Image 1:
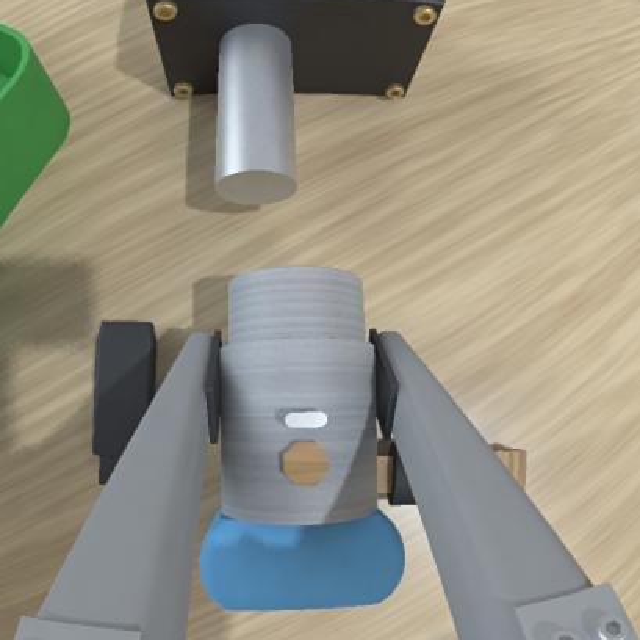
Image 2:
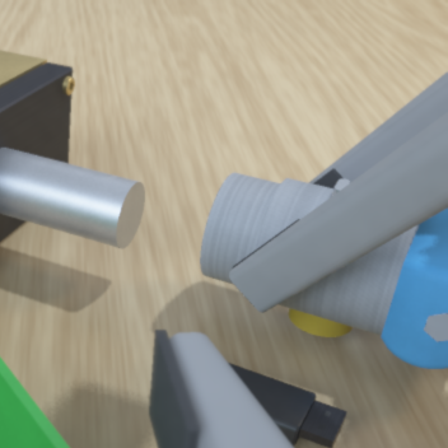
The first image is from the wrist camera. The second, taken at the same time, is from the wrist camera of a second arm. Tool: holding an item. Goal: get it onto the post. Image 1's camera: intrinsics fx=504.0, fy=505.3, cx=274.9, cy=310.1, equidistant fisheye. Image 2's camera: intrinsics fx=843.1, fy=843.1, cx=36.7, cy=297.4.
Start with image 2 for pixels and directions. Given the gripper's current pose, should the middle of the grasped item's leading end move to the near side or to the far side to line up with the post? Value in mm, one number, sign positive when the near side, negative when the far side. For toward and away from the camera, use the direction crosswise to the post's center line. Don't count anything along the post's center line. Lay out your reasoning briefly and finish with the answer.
Image 2: leading end at (219, 224), post at (131, 215)
Image 1: leading end at (295, 284), post at (256, 188)
Let g be the gap along the axis, d the offset away from image 2's camera, and s the offset downward in image 2
s ≈ -4.6 mm
In image 2 it looks 28.4 mm out along the axis: 0.94 g + 0.33 d = 28.4
In image 1 it looks 9.9 mm across the axis (right is positive): 0.88 d - 0.47 s = 9.9
Solving: g = 27.1 mm, d = 8.8 mm
Final answer: 8.8
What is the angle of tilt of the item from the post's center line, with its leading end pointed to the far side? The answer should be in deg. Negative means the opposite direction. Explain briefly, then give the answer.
If it were straight, the item would be seen about 77° from end-on
It's seen about 76° from end-on
Its back end leans 77 - 76 = 1° to the near side, so its leading end points to the far side
Final answer: 1
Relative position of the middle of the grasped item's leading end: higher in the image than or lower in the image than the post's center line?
higher
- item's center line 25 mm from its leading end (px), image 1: (297, 381)
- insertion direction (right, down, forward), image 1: [-0.02, -0.98, 0.19]
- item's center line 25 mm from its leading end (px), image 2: (296, 245)
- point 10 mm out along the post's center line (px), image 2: (159, 223)
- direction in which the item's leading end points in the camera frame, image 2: [-0.87, -0.29, 0.41]
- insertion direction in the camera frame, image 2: [-0.87, -0.29, 0.40]
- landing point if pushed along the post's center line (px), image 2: (143, 204)
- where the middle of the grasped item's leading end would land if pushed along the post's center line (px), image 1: (292, 188)
